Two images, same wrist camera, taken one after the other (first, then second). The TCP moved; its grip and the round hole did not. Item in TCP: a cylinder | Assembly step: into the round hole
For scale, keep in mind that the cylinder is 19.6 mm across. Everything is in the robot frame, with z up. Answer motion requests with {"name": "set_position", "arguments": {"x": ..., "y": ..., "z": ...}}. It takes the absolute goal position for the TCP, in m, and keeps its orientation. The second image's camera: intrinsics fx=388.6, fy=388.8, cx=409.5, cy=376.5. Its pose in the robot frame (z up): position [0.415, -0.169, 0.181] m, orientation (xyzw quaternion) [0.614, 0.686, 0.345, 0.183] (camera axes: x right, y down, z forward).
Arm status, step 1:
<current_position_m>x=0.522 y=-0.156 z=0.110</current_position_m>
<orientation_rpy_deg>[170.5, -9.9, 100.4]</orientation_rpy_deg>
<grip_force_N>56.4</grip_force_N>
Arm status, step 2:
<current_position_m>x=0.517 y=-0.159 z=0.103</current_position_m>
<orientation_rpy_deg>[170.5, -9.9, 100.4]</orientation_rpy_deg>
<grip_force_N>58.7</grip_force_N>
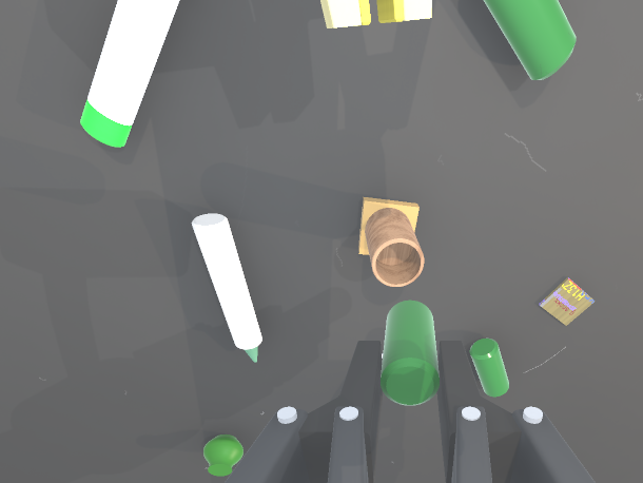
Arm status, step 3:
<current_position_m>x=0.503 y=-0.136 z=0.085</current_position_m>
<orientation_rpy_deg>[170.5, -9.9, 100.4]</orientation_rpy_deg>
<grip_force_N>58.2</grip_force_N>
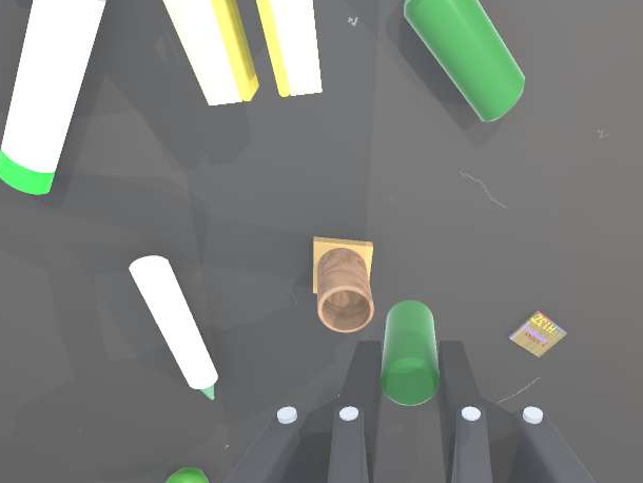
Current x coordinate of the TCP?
0.503

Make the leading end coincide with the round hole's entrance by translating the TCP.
{"name": "set_position", "arguments": {"x": 0.507, "y": -0.162, "z": 0.075}}

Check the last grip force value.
58.2 N

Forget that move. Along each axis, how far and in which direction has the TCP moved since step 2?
x=-0.014 y=0.023 z=-0.018
